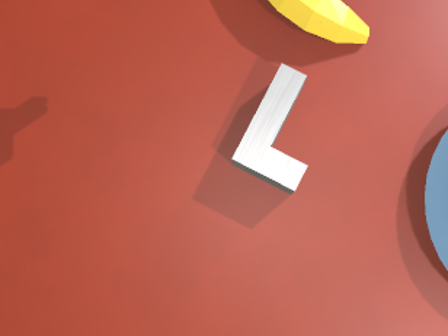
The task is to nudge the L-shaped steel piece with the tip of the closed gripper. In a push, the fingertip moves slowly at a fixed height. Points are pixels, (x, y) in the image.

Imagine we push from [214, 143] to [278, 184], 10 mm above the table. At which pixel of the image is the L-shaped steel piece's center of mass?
[272, 135]

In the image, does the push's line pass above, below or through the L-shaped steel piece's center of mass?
Below it

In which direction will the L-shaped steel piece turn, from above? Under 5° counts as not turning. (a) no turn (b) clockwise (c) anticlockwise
c
